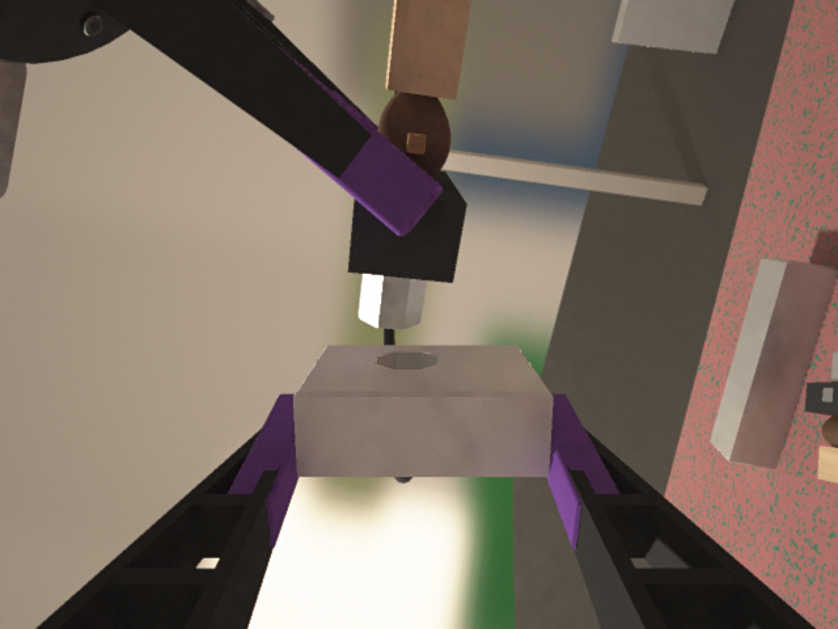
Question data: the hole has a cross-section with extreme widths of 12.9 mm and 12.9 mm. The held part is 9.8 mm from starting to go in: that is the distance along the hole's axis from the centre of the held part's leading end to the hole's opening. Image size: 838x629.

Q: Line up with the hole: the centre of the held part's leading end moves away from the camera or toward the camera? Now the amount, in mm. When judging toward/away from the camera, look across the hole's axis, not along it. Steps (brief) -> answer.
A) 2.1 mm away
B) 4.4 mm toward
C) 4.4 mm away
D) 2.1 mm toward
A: Leading end at [389, 316], hole at [407, 359]
Gap along the axis ≈ 9.8 mm
Pushed straight in, it lands at [390, 362]
Its miss has a component of 2.9 px toward the camera
Scale that way ≈ 1.4 px/mm
Offset = 2.9 / 1.4 = 2.1 mm
Final answer: A
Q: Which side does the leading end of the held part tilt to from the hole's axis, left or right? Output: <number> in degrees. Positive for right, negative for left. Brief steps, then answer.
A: Leading end at [389, 316]
50 mm back along its center line: [424, 40]
If it were straight, that would be at [386, 48]
The difference has a component of 37.4 px right
At about 5.78 px/mm, that's 37.4 / 5.78 = 6.5 mm
Its back end leans asin(6.5 / 50) = 7° that way, so its leading end points left
Final answer: -7
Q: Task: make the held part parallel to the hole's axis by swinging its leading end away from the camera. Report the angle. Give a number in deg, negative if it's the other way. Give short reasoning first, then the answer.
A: If it were straight, the held part would be seen about 78° from end-on
It's seen about 65° from end-on
Its back end leans 78 - 65 = 13° toward the camera, so its leading end points away from the camera
Final answer: -13
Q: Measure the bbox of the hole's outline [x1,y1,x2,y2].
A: [376, 350, 438, 368]
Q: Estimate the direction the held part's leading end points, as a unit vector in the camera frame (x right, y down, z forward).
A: [-0.14, 0.90, 0.41]
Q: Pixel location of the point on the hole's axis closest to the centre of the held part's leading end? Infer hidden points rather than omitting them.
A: [407, 313]
